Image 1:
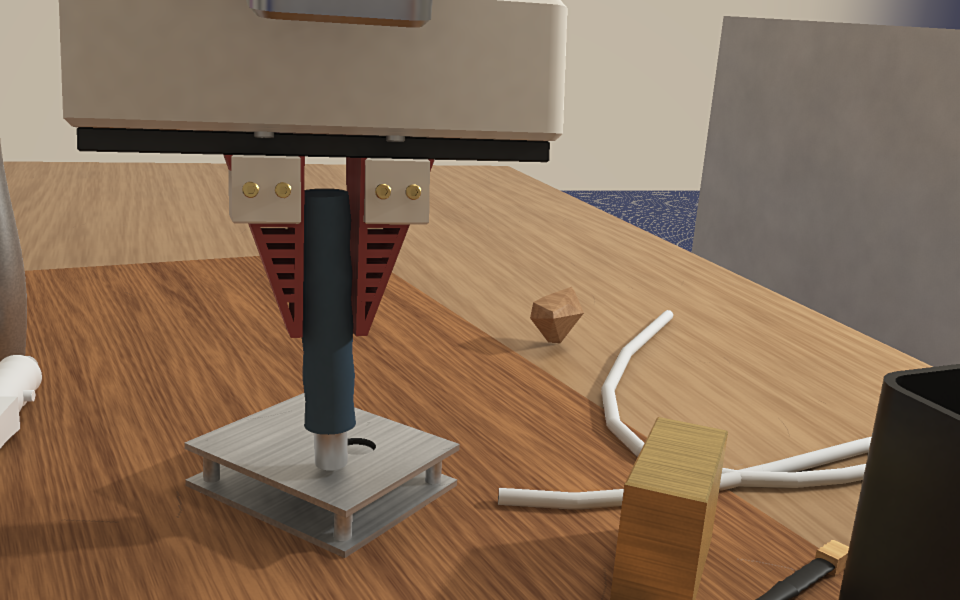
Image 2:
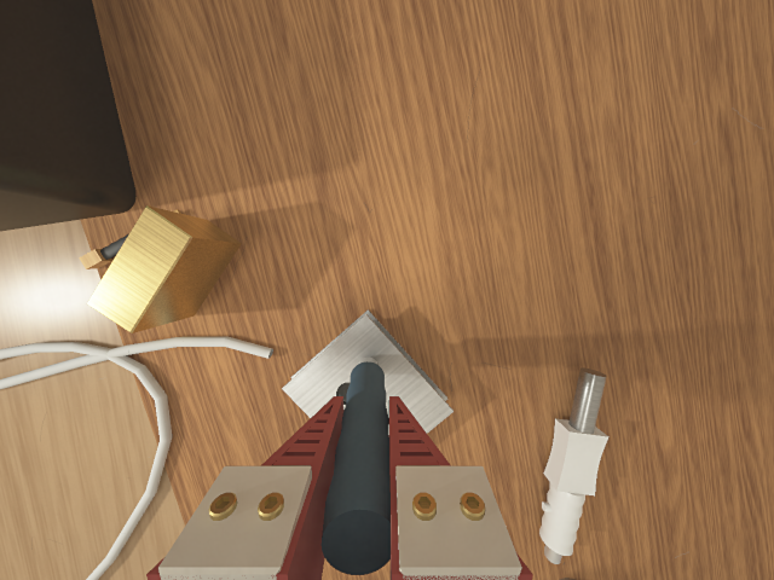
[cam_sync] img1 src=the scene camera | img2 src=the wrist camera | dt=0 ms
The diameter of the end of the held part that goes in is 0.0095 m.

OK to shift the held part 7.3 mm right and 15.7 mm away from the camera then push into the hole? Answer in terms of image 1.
No. Swing the held part's back end 2.9 degrees right, pivoting on its leading end. Then make that move, and push it straight in.
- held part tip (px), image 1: (331, 463)
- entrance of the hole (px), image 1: (356, 446)
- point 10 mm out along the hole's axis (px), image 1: (357, 416)
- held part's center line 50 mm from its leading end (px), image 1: (326, 297)
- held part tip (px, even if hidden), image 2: (368, 366)
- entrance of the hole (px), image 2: (348, 394)
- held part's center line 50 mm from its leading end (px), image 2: (364, 437)
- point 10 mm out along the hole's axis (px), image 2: (345, 404)
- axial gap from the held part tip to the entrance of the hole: 2.0 mm
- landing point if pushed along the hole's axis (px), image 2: (368, 364)
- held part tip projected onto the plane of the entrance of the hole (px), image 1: (331, 469)
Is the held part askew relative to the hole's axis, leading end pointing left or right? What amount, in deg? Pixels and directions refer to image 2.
left, 3.0 degrees
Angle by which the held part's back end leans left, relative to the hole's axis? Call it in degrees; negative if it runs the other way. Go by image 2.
-3.0
